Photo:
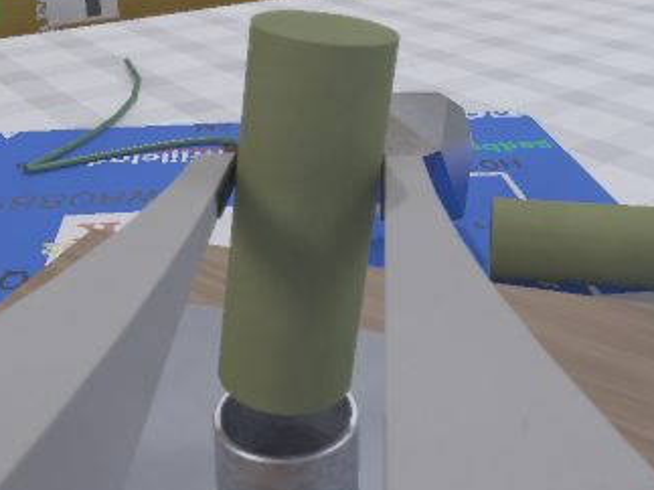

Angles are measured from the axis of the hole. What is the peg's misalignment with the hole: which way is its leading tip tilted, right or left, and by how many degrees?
Left, 7 degrees
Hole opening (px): (286, 411)
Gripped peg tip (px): (284, 373)
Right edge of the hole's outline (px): (352, 408)
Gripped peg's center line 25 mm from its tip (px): (300, 243)
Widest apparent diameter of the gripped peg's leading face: 133 px
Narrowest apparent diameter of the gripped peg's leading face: 77 px
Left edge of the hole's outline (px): (219, 414)
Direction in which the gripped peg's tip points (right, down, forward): [-0.12, 0.95, 0.29]
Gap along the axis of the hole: 8 mm
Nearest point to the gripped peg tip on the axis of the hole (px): (285, 373)
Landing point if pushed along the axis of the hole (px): (285, 411)
